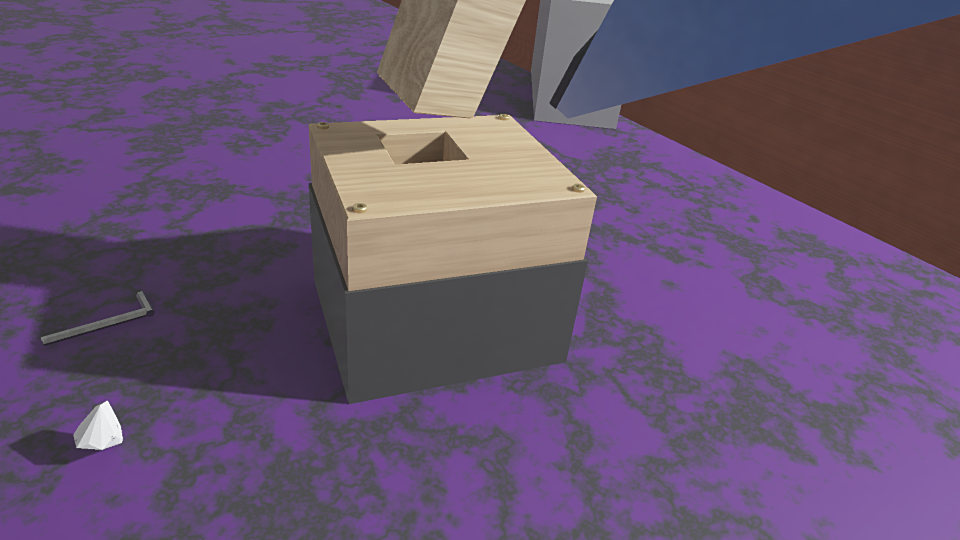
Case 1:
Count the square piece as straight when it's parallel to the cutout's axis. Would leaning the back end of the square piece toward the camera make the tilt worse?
Yes
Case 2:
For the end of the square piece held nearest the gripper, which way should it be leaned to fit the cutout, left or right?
left
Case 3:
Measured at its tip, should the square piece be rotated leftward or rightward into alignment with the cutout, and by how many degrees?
Rightward, 18°
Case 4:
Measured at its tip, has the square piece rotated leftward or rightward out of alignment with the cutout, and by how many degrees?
Leftward, 18°
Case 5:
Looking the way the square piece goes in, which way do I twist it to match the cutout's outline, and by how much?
Clockwise, 17°
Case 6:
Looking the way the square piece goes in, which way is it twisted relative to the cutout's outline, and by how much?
Counterclockwise, 17°
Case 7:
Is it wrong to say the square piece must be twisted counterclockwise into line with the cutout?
Yes
